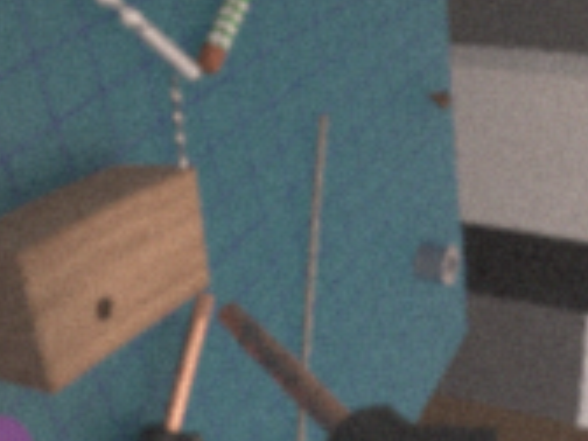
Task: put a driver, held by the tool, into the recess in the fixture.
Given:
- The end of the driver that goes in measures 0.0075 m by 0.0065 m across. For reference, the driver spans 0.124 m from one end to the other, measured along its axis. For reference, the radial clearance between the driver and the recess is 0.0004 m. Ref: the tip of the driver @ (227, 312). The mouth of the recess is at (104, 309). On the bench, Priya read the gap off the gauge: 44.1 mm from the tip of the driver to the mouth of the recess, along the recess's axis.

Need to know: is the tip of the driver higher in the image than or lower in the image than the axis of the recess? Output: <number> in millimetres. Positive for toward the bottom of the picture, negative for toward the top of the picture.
-5
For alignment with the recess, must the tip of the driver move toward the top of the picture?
no
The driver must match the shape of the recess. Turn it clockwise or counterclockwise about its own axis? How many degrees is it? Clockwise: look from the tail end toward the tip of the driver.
Hard to tell from this view: somewhere between 34° clockwise and 13° counterclockwise. I'd look again from closer, or from another side.
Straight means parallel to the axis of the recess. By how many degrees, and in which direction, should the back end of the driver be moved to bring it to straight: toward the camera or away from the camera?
15°, away from the camera
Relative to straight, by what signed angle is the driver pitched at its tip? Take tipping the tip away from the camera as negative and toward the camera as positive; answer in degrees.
-15°
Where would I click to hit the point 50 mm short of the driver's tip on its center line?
(338, 423)
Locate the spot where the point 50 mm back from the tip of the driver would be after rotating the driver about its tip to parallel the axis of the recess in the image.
(399, 343)
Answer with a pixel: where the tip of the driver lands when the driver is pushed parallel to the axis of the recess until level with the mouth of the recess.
(109, 292)
